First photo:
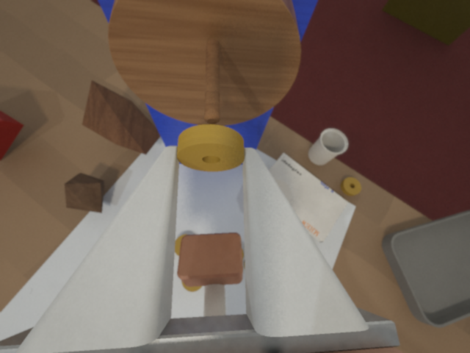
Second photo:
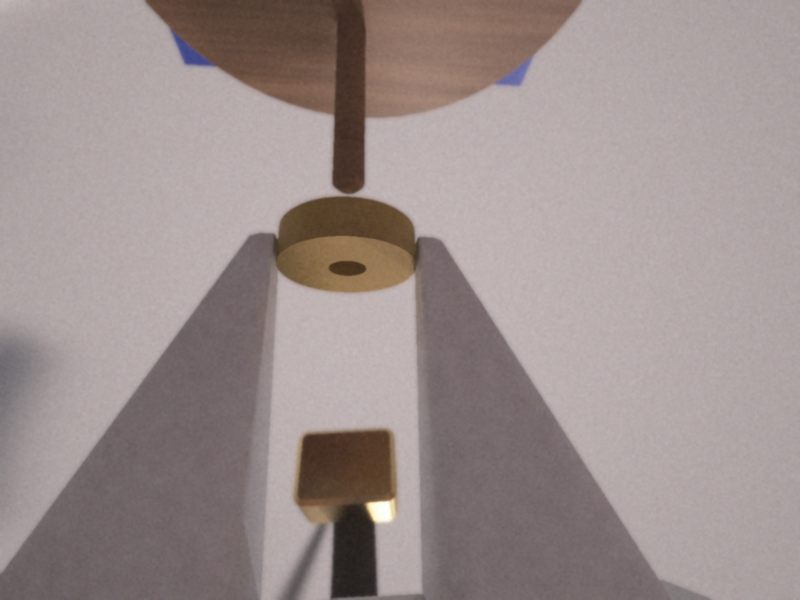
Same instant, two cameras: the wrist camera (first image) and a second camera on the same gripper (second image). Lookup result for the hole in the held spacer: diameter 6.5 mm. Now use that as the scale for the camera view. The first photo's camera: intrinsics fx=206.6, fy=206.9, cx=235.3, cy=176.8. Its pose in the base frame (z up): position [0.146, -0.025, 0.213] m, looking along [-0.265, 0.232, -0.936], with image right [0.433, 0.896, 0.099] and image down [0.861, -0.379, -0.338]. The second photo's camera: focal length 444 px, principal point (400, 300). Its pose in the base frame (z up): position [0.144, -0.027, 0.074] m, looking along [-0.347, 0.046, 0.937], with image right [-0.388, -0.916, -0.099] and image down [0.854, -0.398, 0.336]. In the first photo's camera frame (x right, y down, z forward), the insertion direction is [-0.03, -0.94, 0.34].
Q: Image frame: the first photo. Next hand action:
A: It's lined up and straight, so slide it straight on.
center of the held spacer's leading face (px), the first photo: (211, 142)
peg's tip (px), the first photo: (212, 121)
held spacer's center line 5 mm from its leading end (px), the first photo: (211, 154)
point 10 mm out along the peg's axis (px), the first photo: (211, 144)
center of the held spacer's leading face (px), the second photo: (348, 232)
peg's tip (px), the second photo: (348, 188)
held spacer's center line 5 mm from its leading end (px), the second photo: (347, 257)
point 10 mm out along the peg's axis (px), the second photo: (347, 237)
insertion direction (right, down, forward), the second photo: [-0.02, -0.94, 0.34]
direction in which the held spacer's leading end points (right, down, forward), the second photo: [-0.02, -0.94, 0.34]
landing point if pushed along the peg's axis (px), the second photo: (348, 188)
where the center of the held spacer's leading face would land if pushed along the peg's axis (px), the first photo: (211, 121)
